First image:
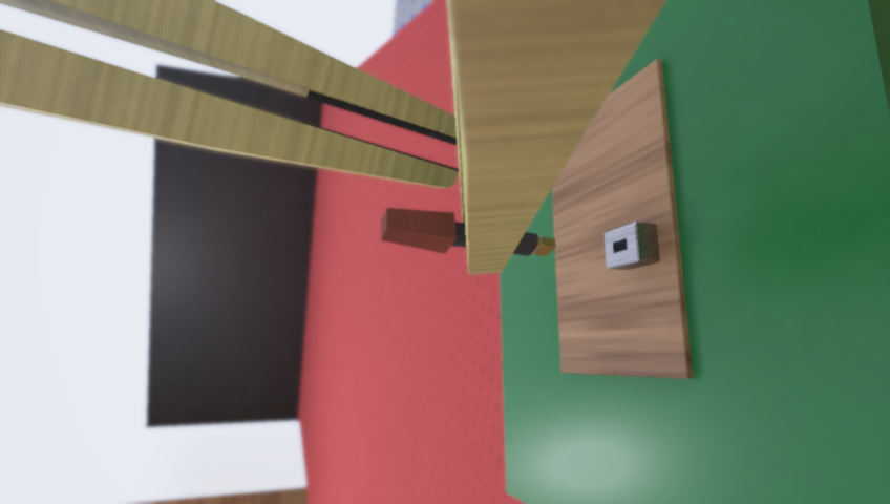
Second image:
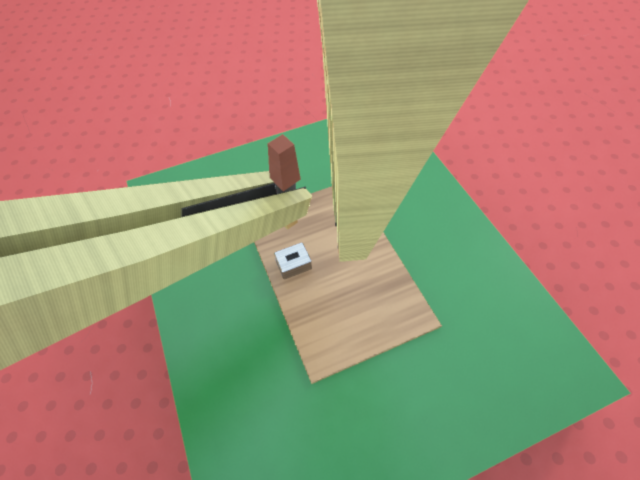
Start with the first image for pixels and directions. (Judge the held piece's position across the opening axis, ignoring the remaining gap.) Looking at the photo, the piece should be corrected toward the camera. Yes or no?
Yes
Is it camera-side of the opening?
No.
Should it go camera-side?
Yes.
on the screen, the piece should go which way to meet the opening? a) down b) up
b
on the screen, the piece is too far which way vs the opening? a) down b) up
a
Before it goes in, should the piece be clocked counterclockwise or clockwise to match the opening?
clockwise
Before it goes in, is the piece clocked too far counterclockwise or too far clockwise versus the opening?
counterclockwise
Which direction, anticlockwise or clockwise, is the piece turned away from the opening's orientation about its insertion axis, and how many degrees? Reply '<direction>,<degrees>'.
anticlockwise,17
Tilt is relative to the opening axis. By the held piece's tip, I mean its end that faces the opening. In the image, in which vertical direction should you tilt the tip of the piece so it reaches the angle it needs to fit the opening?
Up
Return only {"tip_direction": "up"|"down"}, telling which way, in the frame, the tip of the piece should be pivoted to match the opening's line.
{"tip_direction": "up"}
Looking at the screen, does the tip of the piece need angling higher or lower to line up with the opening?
Higher
